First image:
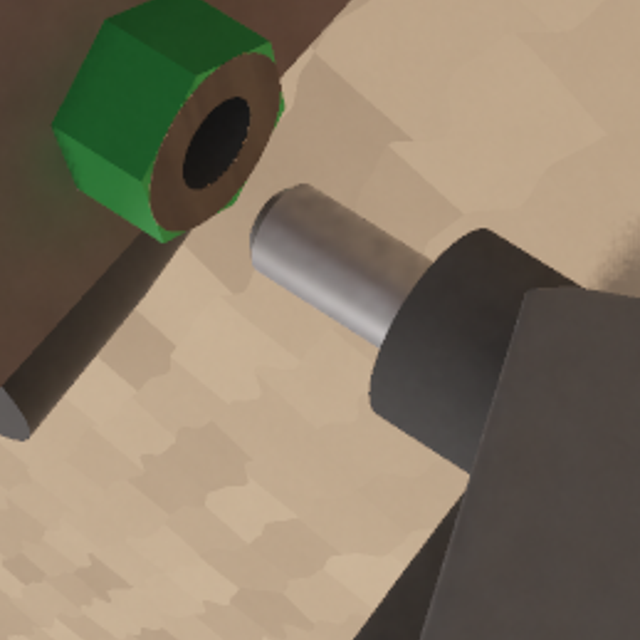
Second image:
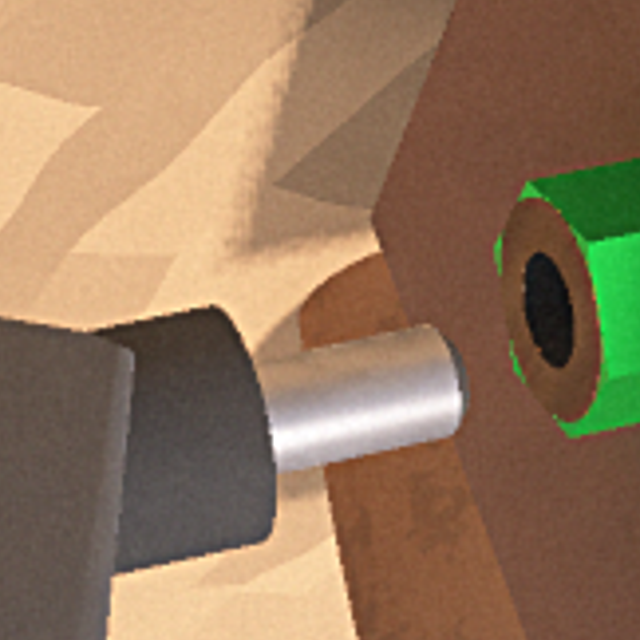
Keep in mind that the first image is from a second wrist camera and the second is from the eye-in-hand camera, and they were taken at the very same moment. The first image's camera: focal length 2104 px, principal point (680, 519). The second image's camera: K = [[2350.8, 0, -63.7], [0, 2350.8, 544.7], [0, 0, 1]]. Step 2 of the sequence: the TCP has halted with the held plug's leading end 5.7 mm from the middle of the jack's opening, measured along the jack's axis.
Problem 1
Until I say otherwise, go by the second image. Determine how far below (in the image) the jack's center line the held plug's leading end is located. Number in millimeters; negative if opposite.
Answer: 2
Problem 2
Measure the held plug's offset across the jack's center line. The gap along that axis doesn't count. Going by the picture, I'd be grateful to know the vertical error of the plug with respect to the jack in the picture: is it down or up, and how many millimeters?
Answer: Down, 2 mm
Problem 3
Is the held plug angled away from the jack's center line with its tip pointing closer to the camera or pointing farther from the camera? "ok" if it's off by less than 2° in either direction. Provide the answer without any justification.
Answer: ok
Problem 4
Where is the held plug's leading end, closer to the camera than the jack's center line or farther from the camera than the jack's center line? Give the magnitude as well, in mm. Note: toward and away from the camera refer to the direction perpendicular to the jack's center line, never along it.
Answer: closer, 1 mm
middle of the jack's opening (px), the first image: (216, 143)
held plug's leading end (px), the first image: (271, 220)
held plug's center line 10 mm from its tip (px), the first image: (420, 313)
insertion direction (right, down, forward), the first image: [-0.83, -0.52, 0.19]
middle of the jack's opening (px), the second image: (549, 310)
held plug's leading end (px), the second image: (452, 377)
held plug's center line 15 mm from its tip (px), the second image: (154, 441)
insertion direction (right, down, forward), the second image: [0.97, -0.21, 0.13]
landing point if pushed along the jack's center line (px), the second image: (563, 353)
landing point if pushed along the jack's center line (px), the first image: (189, 168)
